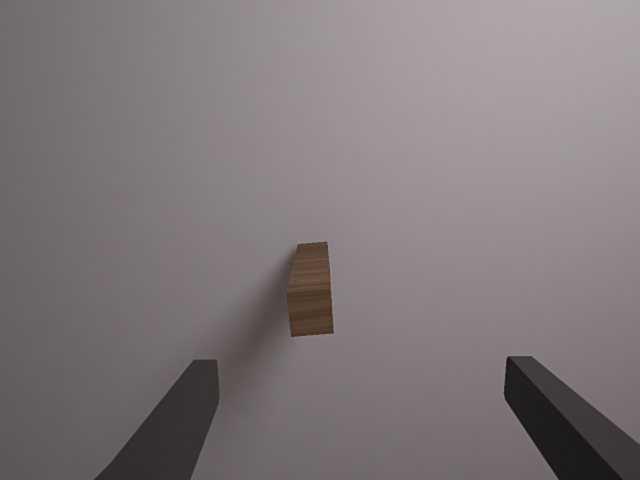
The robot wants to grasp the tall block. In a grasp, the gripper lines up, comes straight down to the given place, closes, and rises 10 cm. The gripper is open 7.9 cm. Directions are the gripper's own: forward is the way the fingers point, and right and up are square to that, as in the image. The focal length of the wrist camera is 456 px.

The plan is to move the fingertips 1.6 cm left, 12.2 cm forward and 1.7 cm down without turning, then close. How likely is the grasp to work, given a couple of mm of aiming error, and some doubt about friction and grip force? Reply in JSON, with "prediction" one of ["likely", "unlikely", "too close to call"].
{"prediction": "unlikely"}

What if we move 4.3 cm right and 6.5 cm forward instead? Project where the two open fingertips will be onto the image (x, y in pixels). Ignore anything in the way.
(357, 298) and (548, 295)

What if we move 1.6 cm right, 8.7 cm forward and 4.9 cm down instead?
(297, 378) and (460, 376)

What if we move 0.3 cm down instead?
(219, 390) and (504, 387)
